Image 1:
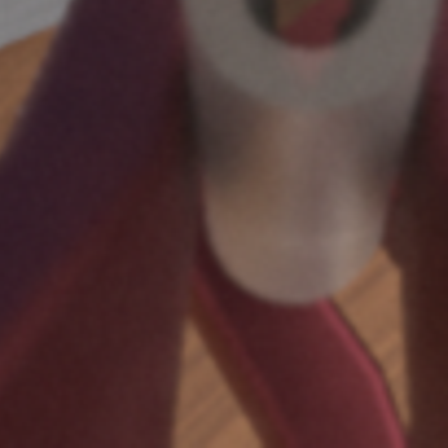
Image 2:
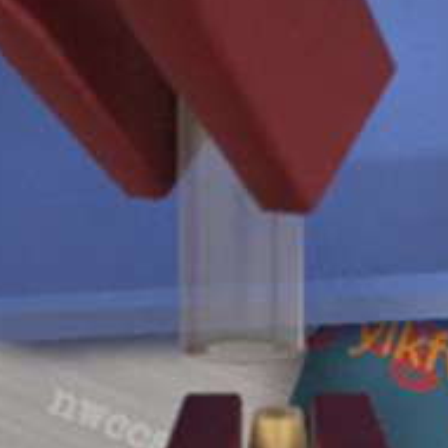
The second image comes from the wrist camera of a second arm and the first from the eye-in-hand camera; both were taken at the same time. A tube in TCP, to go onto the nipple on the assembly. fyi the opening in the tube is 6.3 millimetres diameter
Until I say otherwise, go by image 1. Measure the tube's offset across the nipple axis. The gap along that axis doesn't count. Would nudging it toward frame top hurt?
No
